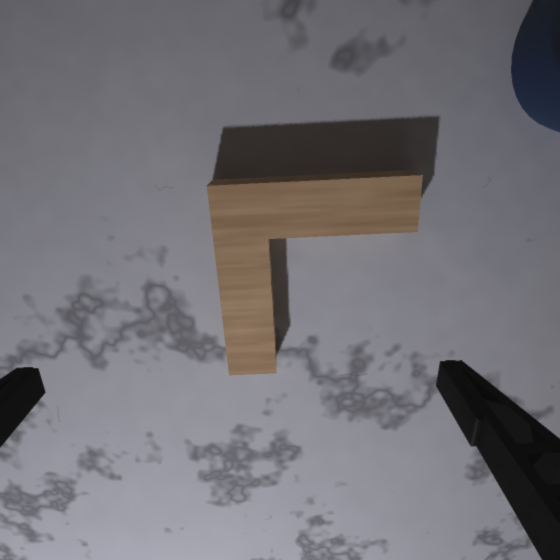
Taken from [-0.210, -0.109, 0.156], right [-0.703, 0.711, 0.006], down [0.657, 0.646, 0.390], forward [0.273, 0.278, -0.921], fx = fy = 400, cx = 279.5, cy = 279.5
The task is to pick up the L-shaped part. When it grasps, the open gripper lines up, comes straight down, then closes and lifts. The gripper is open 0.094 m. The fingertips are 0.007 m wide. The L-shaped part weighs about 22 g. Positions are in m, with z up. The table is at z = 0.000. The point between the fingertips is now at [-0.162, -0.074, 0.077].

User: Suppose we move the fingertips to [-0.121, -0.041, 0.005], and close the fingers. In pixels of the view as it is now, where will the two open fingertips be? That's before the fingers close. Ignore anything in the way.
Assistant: [144, 376] and [350, 373]

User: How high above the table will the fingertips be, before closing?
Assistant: 0.005 m

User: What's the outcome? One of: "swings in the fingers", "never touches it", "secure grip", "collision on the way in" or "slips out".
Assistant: never touches it

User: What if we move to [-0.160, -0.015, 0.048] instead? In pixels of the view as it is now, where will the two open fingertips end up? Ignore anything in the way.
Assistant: [234, 430] and [504, 426]

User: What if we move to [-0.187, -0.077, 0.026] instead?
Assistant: [159, 238] and [437, 233]
